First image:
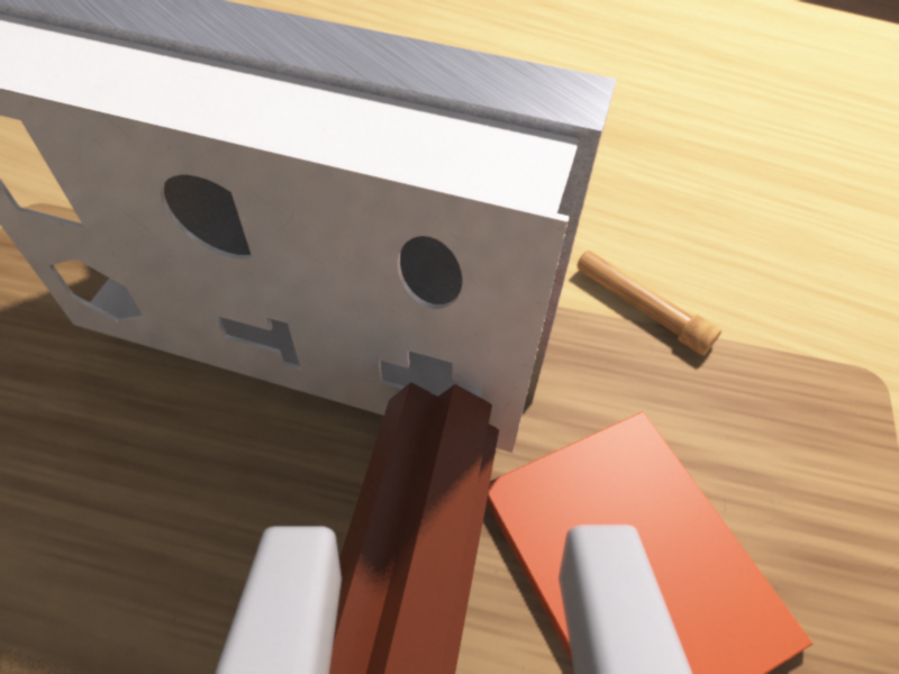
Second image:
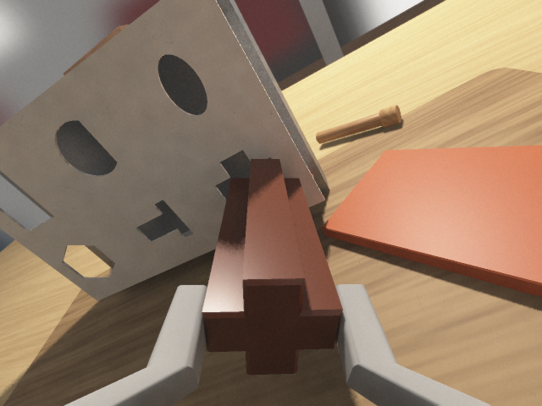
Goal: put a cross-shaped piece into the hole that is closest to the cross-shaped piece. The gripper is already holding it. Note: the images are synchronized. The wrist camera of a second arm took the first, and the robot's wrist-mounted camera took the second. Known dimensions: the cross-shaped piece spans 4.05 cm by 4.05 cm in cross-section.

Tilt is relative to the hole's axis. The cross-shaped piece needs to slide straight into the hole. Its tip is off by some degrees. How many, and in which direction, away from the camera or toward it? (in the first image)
5 degrees, away from the camera.

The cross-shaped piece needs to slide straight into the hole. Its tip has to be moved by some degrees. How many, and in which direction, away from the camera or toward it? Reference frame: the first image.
5 degrees, toward the camera.
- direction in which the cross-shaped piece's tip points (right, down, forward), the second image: [-0.04, -0.45, 0.89]
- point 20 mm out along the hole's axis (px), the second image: x=246, y=199
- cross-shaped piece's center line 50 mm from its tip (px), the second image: x=267, y=234
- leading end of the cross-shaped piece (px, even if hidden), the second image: x=265, y=190
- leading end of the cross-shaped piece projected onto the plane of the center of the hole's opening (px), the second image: x=265, y=185
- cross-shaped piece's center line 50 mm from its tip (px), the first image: x=414, y=535
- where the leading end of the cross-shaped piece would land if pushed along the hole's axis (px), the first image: x=449, y=400

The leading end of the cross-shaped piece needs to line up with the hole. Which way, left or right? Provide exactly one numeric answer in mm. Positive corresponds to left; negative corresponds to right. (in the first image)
+9
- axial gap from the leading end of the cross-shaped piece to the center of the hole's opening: 5 mm
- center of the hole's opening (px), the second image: x=248, y=182
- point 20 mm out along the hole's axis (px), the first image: x=412, y=430
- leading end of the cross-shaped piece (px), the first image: x=444, y=412

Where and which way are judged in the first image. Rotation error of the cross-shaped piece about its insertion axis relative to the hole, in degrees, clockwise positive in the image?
+30

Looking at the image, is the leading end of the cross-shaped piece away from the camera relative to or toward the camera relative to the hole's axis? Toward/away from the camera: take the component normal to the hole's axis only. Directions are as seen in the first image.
away

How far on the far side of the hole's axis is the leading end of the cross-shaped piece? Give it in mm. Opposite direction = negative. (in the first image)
+6
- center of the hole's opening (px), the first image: x=429, y=386

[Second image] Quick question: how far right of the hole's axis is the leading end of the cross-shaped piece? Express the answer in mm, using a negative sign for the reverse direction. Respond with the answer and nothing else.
+11

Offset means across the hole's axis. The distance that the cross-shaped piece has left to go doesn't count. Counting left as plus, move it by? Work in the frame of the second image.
11 mm
